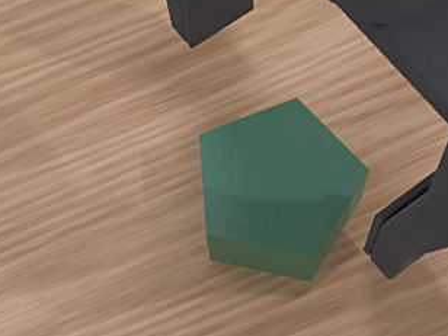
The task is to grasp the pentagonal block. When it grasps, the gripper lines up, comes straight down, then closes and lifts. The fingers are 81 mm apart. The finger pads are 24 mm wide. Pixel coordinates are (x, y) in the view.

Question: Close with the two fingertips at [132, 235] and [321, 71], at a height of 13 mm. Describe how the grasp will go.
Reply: It's held firmly, and lifts cleanly.
